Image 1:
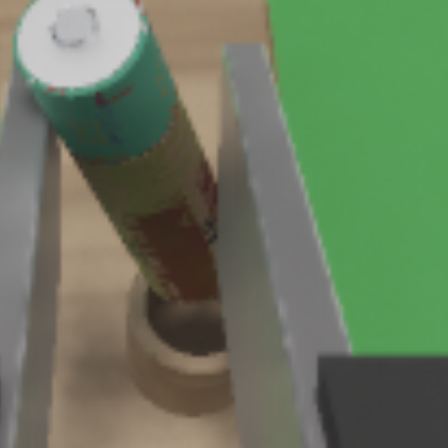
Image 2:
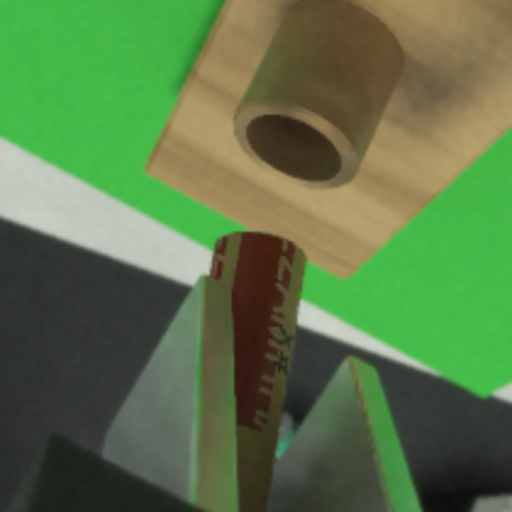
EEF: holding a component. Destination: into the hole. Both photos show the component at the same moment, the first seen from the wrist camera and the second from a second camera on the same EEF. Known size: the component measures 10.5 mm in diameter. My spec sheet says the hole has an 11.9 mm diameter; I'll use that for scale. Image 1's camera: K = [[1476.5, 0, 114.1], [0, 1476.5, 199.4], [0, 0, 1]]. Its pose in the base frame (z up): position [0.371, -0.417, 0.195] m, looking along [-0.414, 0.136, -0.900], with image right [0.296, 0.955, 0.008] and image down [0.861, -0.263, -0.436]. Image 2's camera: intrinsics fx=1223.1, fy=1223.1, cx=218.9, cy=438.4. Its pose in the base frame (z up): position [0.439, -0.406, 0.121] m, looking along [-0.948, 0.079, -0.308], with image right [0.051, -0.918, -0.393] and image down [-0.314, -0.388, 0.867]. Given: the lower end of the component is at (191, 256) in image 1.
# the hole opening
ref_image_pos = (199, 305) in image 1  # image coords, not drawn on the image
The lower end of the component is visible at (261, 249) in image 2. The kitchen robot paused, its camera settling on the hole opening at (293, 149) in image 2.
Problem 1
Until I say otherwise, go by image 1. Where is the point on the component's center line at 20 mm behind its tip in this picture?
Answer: (148, 170)
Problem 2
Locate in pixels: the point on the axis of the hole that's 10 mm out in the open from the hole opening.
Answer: (204, 268)
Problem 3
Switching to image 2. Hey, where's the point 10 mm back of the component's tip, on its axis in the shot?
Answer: (246, 332)
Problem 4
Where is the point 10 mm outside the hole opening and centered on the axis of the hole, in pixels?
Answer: (260, 219)
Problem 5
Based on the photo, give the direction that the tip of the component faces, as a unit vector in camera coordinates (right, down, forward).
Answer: [0.16, -0.95, 0.26]
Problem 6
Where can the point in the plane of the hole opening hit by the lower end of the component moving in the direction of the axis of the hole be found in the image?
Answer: (304, 156)
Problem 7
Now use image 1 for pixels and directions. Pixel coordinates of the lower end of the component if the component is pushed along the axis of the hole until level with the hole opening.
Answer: (184, 304)
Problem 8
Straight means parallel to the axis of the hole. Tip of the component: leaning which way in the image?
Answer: Right
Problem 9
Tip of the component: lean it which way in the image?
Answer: Left
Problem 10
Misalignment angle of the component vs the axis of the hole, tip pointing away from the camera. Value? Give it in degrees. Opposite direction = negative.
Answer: 3
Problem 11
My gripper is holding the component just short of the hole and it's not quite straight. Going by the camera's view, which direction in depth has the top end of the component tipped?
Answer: Toward the camera
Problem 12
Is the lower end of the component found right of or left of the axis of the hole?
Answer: left
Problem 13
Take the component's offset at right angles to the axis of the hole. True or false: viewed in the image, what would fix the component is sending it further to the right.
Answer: True
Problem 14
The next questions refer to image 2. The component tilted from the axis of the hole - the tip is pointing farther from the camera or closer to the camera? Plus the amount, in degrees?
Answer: 2 degrees closer
